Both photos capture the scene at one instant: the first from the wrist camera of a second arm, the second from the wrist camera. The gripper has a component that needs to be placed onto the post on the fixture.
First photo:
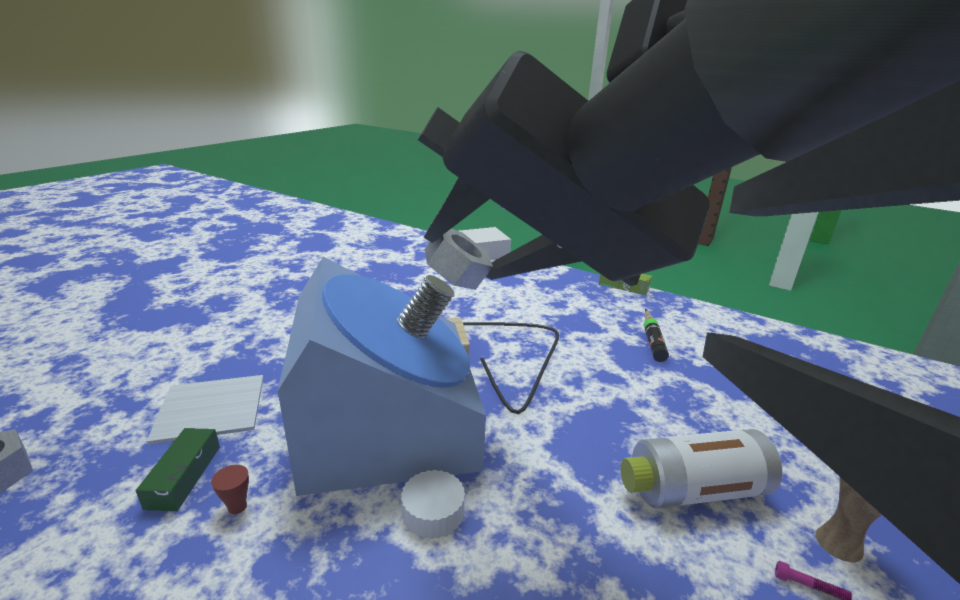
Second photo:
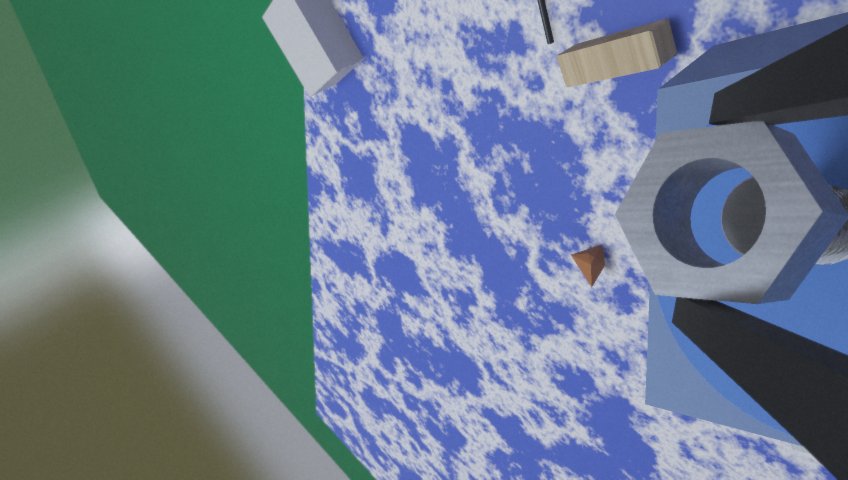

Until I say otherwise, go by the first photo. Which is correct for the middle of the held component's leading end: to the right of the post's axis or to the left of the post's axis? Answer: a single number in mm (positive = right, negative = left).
-0.9

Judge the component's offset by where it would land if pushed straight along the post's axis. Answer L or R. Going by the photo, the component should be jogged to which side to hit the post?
R

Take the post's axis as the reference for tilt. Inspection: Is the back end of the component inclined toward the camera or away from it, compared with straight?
The back end is inclined 5° toward the camera.

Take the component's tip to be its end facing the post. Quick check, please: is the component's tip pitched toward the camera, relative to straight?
No
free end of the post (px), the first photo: (441, 284)
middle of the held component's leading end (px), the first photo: (449, 269)
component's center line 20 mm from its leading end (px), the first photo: (466, 246)
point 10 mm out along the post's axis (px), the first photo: (449, 273)
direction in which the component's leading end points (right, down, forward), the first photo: [-0.57, 0.75, 0.35]
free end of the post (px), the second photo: (764, 216)
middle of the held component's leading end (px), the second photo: (740, 217)
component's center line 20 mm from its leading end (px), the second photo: (706, 213)
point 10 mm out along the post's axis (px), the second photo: (746, 214)
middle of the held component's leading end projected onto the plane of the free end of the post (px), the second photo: (763, 220)
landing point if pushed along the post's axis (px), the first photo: (439, 284)
